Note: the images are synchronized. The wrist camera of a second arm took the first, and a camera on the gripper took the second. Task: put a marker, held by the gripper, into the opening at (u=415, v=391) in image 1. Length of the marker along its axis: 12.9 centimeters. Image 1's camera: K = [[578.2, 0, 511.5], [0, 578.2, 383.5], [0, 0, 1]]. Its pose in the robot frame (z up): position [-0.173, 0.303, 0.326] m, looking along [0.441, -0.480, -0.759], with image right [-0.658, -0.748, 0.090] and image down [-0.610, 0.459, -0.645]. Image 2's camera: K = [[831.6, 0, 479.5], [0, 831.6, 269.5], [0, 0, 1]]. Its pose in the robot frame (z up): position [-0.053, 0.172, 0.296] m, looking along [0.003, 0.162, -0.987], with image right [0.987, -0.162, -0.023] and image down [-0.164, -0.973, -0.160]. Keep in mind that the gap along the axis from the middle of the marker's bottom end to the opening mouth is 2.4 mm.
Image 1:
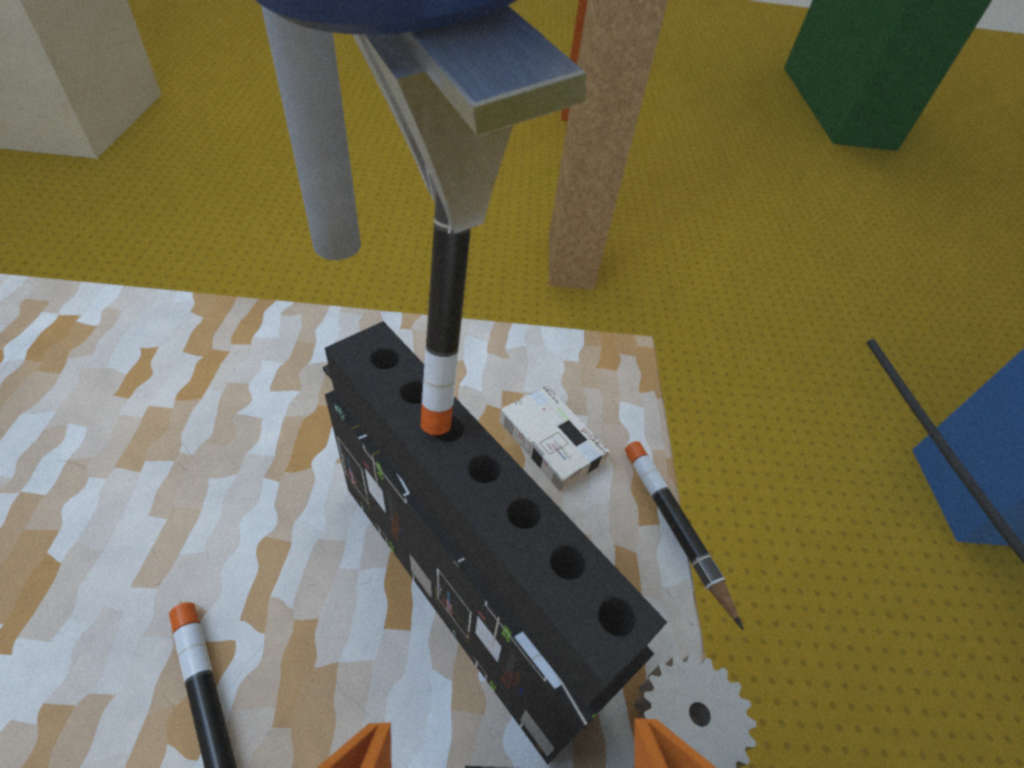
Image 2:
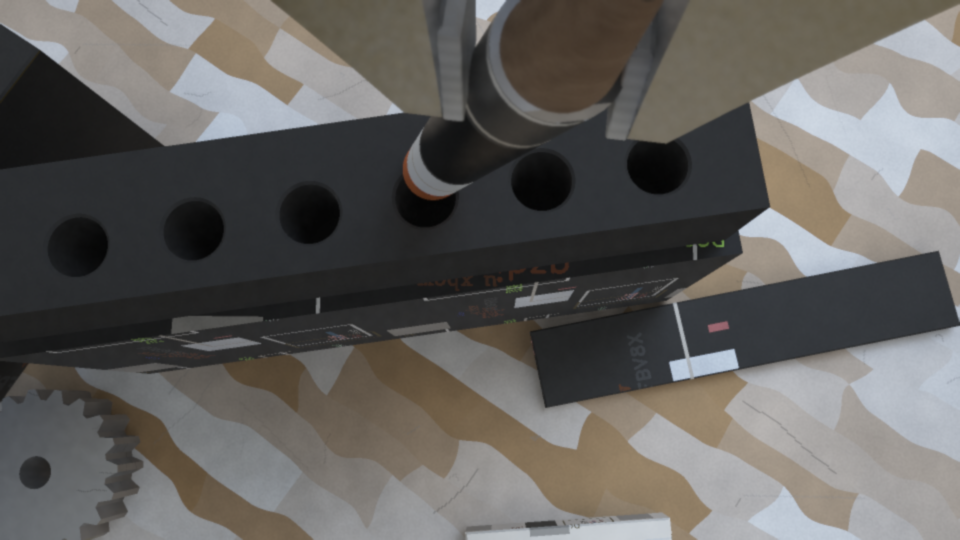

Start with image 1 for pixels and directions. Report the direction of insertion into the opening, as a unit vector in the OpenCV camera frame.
[-0.09, 0.65, 0.76]
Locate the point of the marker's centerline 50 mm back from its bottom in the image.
(444, 320)
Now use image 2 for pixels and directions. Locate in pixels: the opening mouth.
(541, 180)
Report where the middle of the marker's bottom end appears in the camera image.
(432, 170)
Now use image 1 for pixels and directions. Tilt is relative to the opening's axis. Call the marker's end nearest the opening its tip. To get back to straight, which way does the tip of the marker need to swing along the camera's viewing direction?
Away from the camera
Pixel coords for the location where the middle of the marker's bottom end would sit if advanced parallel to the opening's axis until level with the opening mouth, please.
(435, 430)
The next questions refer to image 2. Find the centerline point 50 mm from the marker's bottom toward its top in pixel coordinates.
(468, 136)
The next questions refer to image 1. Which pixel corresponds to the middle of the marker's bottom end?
(435, 426)
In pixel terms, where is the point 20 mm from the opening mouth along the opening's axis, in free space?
(413, 360)
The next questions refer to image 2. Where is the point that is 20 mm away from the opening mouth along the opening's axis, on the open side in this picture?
(547, 151)
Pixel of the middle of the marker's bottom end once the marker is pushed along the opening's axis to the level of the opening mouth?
(433, 173)
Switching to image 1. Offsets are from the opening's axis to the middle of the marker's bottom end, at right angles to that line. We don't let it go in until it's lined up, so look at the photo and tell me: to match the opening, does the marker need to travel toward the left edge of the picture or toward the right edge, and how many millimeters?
Toward the left edge, 8 mm
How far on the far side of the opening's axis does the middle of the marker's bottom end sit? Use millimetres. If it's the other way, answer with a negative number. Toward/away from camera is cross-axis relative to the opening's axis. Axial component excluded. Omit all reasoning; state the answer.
-21
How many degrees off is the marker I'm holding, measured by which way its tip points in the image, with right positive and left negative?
-5°
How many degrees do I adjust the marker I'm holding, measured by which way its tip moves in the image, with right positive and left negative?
5°
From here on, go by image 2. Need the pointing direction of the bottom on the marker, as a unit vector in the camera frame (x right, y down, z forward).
[-0.16, -0.02, 0.99]
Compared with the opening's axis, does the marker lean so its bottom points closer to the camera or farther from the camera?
farther
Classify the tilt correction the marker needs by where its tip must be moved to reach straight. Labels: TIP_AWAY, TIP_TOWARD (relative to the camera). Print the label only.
TIP_TOWARD
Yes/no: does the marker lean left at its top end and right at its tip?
no
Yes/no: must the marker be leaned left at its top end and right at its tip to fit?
yes
